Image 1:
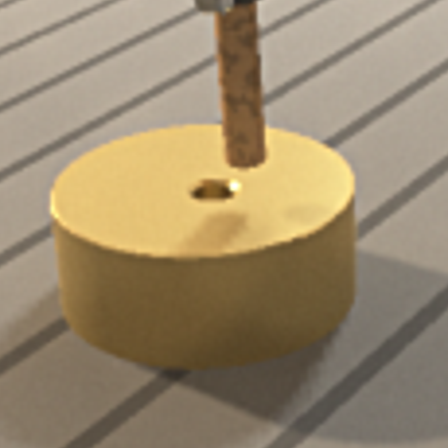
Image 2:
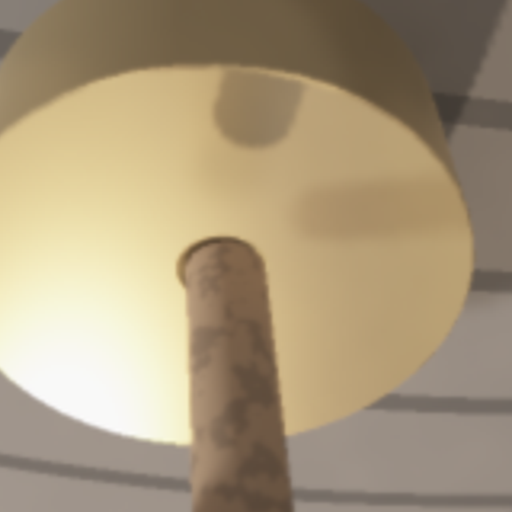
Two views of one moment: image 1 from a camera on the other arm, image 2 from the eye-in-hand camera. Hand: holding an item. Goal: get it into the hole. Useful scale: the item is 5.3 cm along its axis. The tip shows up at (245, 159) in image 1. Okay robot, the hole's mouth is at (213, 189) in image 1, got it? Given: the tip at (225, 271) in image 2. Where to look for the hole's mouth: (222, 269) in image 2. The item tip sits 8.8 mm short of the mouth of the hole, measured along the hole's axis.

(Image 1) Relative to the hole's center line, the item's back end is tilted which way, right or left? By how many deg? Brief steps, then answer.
Tip at (245, 159)
30 mm back along its center line: (236, 29)
If it were straight, that would be at (239, 26)
The difference has a component of 3.1 px left
At about 4.87 px/mm, that's 3.1 / 4.87 = 0.6 mm
Its back end leans asin(0.6 / 30) = 1° that way, so its tip points right
Final answer: Left, 1°
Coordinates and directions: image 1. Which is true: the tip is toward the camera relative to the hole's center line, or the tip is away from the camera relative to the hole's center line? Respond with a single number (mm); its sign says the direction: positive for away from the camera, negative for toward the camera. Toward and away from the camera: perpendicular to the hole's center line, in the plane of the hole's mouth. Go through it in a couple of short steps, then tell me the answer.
Image 1: tip at (245, 159), hole at (213, 189)
Image 2: tip at (225, 271), hole at (222, 269)
Let g be the gap along the axis, d the offset away from image 1's camera, and s the offset to the right in image 1
s ≈ 7.3 mm
In image 1 it looks 6.2 mm out along the axis: 0.9 g + 0.44 d - 0.01 s = 6.2
In image 2 it looks 0.4 mm across the axis (right is positive): -0.9 d - 0.44 s = 0.4
Solving: g = 8.9 mm, d = -4.0 mm
Final answer: -4.0
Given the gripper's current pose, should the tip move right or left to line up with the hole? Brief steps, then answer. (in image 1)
Tip at (245, 159), hole at (213, 189)
Gap along the axis ≈ 8.8 mm
Pushed straight in, it lands at (247, 196)
Its miss has a component of 33.7 px right
Scale that way ≈ 4.59 px/mm
Offset = 33.7 / 4.59 = 7.3 mm
Final answer: Left
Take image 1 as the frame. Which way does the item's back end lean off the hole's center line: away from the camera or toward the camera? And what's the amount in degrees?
Toward, 2°
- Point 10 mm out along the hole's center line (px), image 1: (211, 148)
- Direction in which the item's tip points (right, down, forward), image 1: [0.08, 0.89, 0.45]
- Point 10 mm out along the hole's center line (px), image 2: (222, 328)
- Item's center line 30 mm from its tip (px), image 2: (242, 496)
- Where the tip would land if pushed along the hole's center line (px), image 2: (225, 219)
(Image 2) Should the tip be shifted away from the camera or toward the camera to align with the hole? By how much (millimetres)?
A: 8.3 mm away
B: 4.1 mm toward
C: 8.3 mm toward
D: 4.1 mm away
A
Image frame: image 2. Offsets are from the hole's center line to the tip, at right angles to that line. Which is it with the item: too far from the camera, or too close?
Too close to the camera, 8.3 mm.
